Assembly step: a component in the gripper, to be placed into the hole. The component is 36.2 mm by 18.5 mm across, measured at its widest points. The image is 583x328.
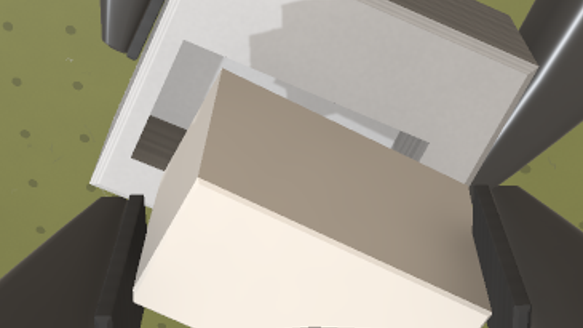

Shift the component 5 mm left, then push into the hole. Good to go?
No. Swing the component's back end 2 deg right and 5 deg closer to the camera, pivoting on its leading end. Twist it 3 deg counterclockwise, as seen from its back end. Then make that move, and slide it straight in.
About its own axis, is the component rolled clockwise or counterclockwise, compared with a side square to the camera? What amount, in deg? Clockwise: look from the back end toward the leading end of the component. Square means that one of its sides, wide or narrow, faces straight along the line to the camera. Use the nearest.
26 deg clockwise
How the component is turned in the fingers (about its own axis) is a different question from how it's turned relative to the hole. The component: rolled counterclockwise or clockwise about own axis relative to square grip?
clockwise
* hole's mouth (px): (279, 150)
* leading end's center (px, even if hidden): (314, 179)
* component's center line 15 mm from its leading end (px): (311, 248)
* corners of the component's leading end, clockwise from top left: (224, 70), (463, 185), (396, 278), (166, 173)
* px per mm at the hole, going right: 7.1
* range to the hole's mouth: 14.8 cm
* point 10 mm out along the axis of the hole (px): (278, 185)
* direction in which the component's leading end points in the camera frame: [0.05, -0.42, 0.91]
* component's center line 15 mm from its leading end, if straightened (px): (316, 240)
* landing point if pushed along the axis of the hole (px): (312, 149)
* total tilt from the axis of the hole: 5 deg
